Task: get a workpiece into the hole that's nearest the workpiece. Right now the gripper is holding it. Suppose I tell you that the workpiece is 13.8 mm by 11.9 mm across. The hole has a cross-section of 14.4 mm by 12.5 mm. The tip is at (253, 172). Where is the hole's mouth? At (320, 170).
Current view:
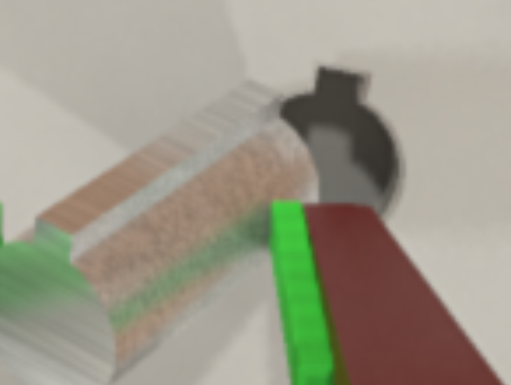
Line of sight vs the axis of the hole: 14°
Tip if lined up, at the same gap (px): (321, 180)
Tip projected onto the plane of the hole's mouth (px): (253, 162)

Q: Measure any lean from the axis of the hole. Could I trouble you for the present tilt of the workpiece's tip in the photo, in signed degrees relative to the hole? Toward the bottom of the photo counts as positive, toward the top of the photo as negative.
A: -12°

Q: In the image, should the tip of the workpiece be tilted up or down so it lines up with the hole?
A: down

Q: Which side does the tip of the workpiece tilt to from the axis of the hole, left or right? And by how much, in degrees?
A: Right, 32°

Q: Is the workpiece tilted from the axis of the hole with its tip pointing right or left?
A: Right

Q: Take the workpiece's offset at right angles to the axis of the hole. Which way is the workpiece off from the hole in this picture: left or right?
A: left

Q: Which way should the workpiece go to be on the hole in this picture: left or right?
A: right
